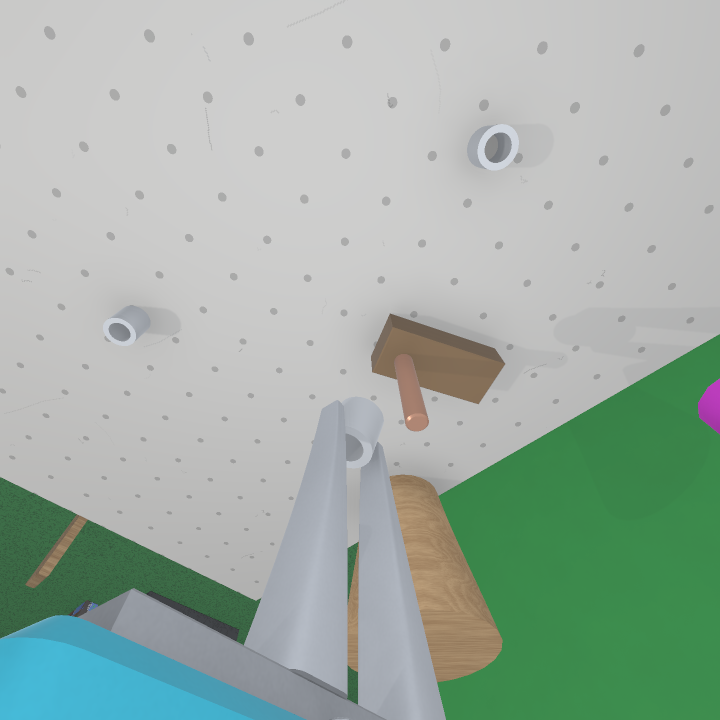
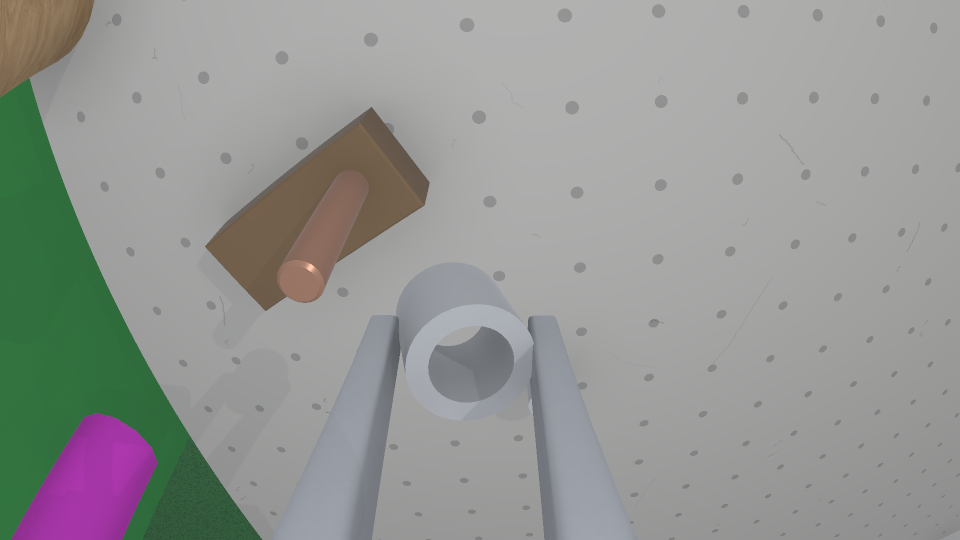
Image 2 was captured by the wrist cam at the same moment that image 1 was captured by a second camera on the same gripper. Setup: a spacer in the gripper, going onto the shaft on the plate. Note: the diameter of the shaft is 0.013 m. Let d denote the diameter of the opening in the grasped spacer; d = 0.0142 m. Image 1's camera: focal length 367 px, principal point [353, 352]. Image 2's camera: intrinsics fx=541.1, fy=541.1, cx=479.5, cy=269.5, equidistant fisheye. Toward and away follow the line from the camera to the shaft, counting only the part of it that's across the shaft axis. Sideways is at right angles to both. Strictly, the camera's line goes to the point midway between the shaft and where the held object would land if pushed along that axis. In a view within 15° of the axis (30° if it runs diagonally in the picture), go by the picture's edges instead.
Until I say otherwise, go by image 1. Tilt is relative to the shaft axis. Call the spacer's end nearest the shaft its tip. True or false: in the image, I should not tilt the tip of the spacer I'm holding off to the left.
False
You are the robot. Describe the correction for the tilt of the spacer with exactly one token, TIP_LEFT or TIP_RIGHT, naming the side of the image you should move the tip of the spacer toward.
TIP_LEFT
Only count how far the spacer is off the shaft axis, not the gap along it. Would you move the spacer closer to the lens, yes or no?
No
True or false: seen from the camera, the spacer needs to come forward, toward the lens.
False
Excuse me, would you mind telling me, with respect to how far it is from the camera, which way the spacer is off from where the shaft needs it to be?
Too near the camera
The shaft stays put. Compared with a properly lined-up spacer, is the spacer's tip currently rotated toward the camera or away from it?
The tip is rotated 6° away from the camera.
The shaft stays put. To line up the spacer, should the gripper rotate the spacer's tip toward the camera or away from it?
Rotate the tip 6° toward the camera.
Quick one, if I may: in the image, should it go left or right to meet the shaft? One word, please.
right
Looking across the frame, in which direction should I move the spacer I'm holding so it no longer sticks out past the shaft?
To the right.
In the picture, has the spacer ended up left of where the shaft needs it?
Yes
